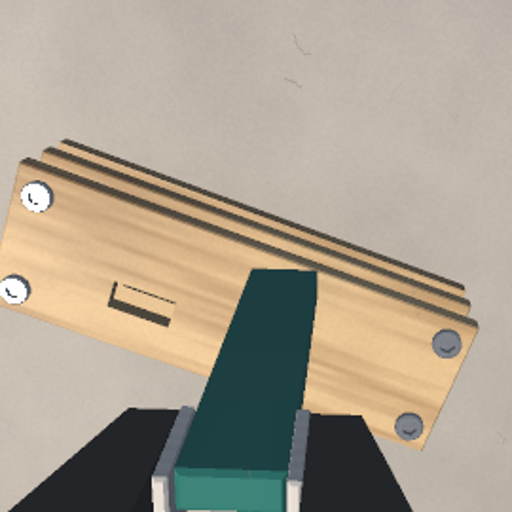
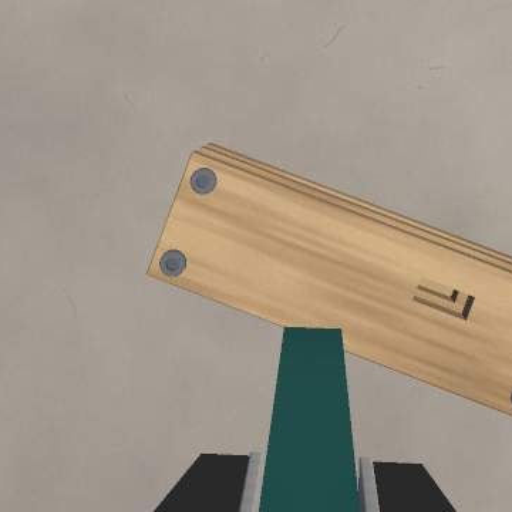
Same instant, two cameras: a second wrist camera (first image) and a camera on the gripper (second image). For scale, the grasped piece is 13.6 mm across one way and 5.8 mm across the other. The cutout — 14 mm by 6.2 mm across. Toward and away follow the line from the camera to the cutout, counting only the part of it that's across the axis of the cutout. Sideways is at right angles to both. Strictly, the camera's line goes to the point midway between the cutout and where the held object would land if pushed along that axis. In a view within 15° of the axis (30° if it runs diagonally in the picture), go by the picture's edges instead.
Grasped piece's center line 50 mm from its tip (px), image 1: (259, 382)
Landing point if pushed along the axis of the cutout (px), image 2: (312, 328)
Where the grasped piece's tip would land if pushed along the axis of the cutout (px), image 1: (287, 271)
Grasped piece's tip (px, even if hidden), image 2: (312, 338)
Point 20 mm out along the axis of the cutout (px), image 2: (460, 326)
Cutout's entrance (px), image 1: (141, 304)
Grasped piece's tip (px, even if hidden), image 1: (285, 281)
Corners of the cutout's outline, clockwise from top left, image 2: (421, 276), (475, 297), (466, 320), (412, 300)
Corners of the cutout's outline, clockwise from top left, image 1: (114, 280), (176, 302), (168, 327), (107, 306)
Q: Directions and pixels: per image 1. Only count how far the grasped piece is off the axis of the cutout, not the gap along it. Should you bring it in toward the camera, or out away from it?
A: Out away from it
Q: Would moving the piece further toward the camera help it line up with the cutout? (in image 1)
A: No
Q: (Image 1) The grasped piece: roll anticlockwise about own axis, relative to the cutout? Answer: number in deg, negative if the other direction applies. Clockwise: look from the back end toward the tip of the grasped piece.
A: 19
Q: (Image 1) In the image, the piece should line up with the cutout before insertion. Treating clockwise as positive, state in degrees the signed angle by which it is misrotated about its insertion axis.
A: -19°
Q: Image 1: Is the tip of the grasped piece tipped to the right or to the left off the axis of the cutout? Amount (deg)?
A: 0 deg
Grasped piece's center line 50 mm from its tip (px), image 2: (310, 447)
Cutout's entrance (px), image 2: (443, 298)
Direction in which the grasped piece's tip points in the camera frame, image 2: [0.04, 0.00, 1.00]
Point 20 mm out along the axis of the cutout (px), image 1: (117, 338)
